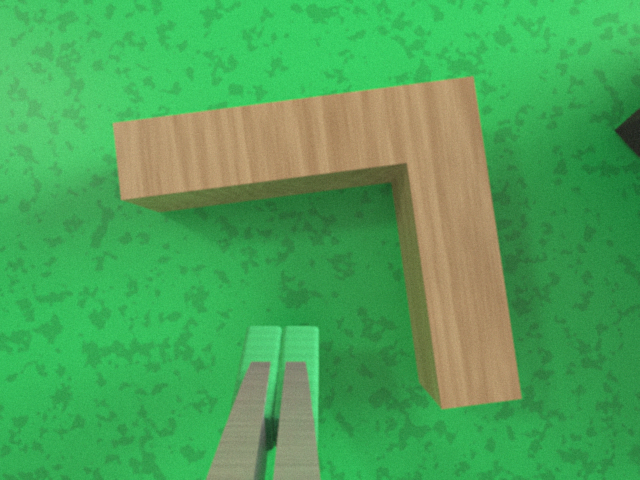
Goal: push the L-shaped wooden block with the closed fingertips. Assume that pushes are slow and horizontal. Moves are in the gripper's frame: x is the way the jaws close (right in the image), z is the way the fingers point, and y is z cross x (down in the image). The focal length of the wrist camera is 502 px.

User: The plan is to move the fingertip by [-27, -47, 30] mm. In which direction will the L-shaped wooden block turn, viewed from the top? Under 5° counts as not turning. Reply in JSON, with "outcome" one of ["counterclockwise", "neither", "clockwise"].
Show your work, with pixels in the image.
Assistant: The push goes from [283, 342] to [181, 126].
In the image, it goes mostly up.
The center of mass is at [359, 201]. Projected to the push's height, it's at [361, 197].
The push's line passes left of the center of mass.
Pushing up, left of the center of mass, turns it clockwise.
Answer: {"outcome": "clockwise"}

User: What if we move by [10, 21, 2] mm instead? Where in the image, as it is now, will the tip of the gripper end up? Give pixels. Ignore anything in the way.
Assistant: [323, 395]

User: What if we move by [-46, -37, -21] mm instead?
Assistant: [18, 265]
